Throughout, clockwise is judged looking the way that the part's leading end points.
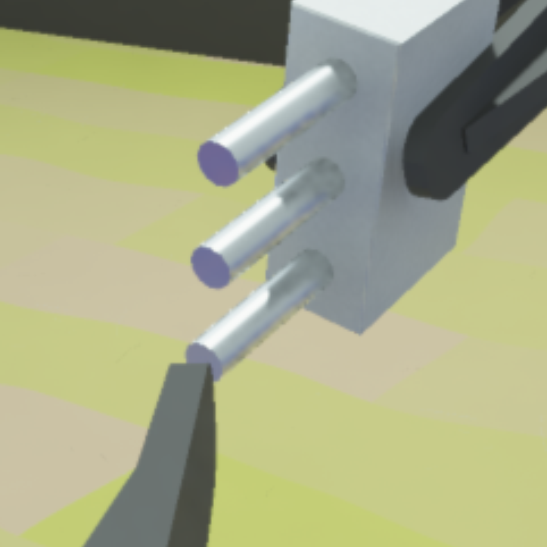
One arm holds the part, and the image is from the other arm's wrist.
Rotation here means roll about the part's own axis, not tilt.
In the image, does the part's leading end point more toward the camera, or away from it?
Toward
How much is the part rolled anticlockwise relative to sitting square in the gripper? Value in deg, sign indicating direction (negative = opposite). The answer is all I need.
14
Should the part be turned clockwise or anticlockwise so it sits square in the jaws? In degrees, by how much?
Clockwise, 14°
